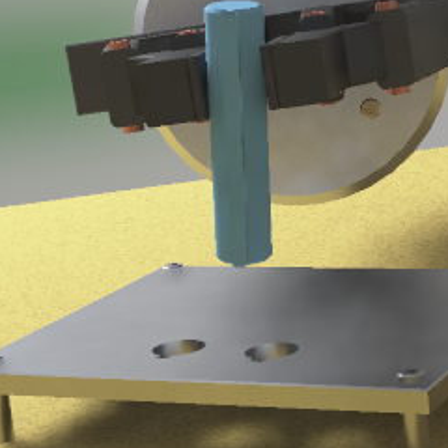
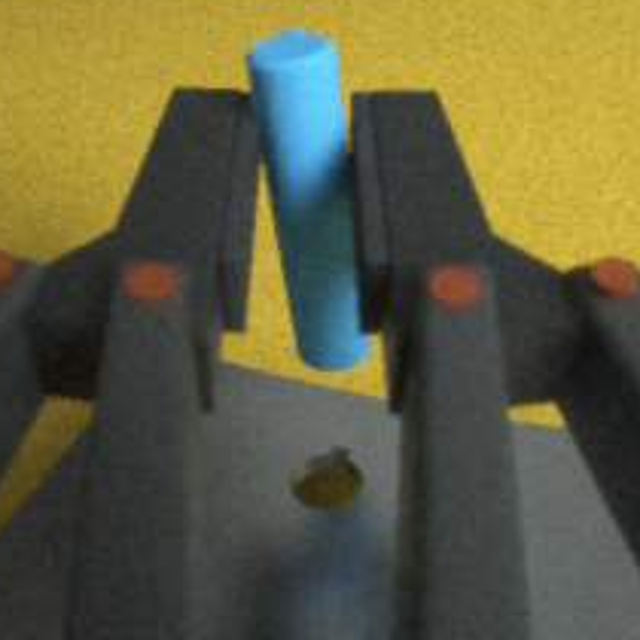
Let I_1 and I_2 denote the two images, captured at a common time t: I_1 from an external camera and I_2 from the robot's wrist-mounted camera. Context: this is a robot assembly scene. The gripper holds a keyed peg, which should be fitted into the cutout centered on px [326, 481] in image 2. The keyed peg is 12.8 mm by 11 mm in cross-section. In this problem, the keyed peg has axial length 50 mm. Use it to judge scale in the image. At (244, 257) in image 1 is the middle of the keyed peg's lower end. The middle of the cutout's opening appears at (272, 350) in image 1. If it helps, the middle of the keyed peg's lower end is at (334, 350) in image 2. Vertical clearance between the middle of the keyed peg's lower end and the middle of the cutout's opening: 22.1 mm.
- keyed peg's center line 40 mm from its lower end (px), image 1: (235, 56)
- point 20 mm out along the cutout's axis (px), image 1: (261, 255)
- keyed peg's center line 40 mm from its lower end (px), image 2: (299, 117)
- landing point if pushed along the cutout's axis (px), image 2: (338, 435)
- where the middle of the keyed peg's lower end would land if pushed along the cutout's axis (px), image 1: (256, 365)
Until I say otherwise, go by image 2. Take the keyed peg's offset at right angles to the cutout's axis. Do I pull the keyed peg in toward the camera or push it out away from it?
Pull it in toward the camera, 10 mm.
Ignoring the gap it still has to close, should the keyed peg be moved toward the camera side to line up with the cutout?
Yes
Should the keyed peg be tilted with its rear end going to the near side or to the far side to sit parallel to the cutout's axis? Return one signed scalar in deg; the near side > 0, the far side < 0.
4
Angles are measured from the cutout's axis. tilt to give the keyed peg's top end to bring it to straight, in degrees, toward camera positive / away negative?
+4°
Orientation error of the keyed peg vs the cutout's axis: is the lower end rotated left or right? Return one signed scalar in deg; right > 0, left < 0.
4
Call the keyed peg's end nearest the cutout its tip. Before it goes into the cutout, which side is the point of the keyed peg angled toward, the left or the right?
It's angled toward the right.
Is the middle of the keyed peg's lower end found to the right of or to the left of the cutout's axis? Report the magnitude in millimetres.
right, 2 mm
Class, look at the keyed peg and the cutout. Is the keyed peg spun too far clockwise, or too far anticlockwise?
anticlockwise
